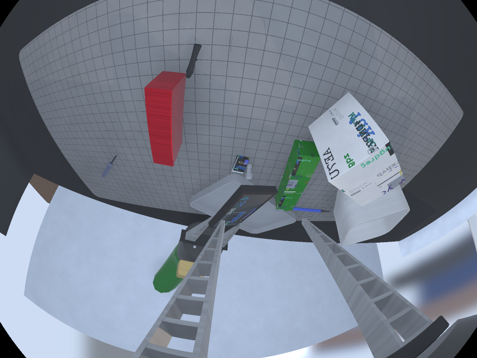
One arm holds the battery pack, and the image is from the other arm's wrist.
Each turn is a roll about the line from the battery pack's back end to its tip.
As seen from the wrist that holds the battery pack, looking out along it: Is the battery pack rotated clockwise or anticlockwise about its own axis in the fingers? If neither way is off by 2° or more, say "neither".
Clockwise
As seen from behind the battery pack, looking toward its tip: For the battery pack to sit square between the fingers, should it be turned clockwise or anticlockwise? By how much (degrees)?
Anticlockwise, 17°
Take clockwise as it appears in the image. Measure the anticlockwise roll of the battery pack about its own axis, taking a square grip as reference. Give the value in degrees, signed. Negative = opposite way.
+17
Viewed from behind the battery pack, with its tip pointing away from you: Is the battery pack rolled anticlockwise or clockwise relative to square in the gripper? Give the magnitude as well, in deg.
Clockwise, 17°
